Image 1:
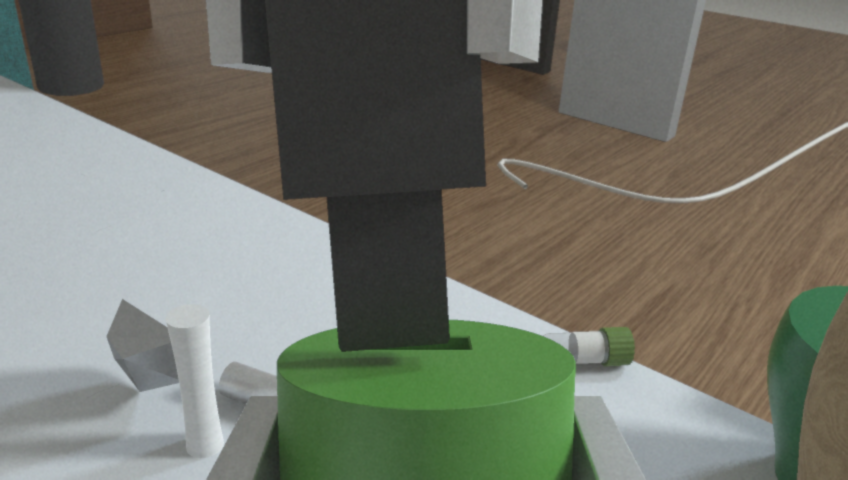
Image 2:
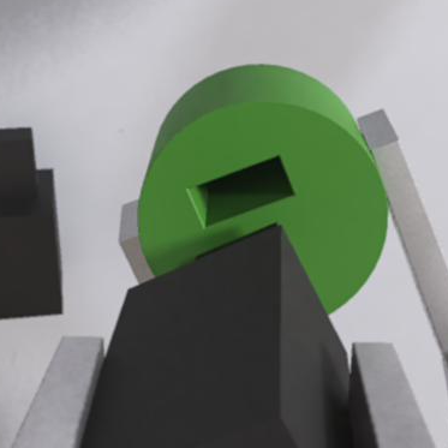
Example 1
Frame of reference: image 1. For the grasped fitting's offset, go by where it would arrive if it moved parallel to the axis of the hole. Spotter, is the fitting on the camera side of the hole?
Yes

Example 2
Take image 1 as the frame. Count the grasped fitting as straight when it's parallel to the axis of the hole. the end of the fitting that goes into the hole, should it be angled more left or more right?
left

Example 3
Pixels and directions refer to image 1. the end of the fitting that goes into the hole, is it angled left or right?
right

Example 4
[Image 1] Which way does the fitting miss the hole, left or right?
left
